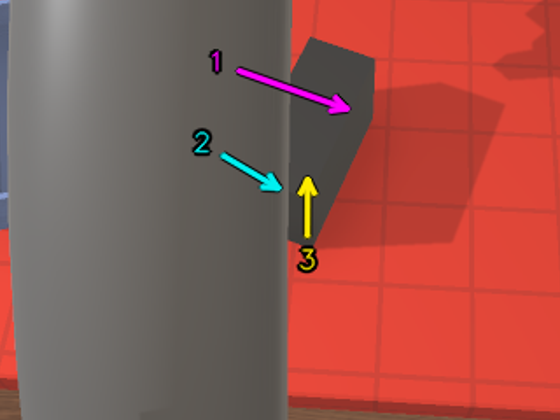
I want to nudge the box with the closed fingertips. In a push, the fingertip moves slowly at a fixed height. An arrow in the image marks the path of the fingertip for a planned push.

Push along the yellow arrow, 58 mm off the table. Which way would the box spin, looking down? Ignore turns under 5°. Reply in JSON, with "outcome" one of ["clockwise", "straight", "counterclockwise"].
{"outcome": "straight"}
